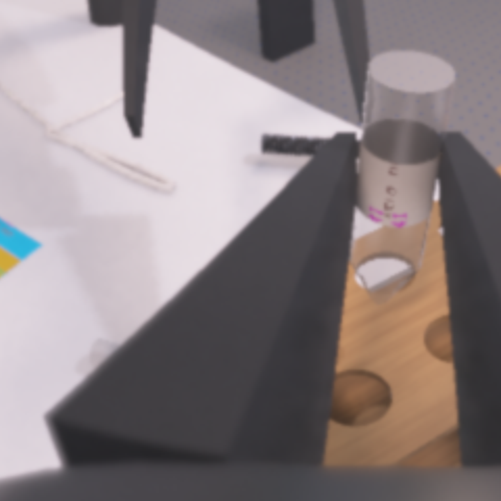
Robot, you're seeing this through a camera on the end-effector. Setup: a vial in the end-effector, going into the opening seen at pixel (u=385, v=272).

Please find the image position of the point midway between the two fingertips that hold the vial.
x=398, y=164
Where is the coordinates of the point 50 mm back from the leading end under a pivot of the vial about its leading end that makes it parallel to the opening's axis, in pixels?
x=377, y=131
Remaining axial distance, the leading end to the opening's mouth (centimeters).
1.5 cm
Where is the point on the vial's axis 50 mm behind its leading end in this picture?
x=403, y=132
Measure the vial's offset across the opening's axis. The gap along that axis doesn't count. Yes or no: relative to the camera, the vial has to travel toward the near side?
No
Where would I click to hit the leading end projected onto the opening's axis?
x=385, y=235
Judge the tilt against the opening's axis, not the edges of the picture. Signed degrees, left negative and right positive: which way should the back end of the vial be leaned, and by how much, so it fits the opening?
-6°
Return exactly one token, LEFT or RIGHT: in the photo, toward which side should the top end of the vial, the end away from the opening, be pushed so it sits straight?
LEFT
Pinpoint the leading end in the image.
x=379, y=298
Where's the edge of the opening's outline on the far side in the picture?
x=385, y=251
